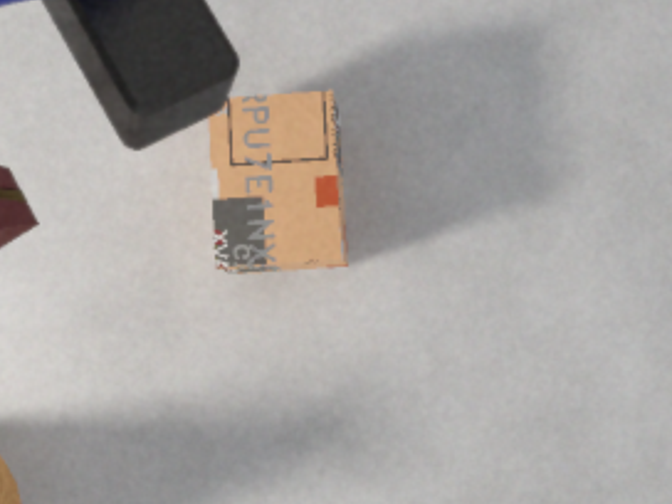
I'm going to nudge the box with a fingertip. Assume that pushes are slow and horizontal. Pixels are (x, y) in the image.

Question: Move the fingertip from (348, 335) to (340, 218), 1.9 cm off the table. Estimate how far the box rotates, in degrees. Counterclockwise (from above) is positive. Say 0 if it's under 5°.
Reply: 26
